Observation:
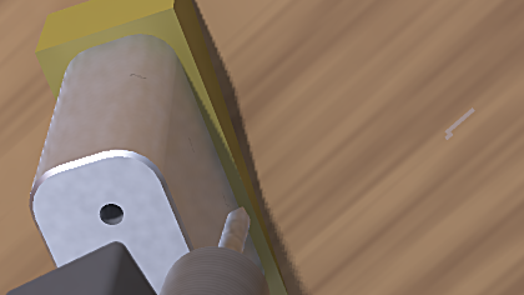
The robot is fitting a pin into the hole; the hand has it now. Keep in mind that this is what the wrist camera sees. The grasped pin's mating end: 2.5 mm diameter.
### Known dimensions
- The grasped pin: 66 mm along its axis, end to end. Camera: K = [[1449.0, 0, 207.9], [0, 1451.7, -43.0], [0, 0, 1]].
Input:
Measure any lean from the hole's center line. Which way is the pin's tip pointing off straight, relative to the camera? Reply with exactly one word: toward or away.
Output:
away

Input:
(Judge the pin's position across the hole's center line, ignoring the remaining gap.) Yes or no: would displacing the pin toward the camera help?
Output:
No

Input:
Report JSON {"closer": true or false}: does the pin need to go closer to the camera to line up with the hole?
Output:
{"closer": false}

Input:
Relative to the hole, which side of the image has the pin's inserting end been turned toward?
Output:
Right

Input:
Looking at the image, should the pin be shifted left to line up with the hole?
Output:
Yes

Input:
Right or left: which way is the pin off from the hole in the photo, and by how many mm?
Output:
Right, 15 mm
